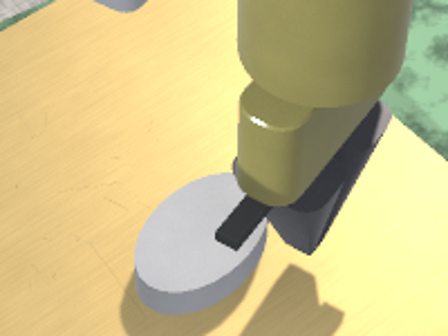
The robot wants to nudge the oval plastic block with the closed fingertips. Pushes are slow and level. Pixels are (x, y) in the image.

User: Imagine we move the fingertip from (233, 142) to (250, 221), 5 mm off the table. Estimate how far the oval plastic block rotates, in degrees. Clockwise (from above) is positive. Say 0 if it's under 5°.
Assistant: 28
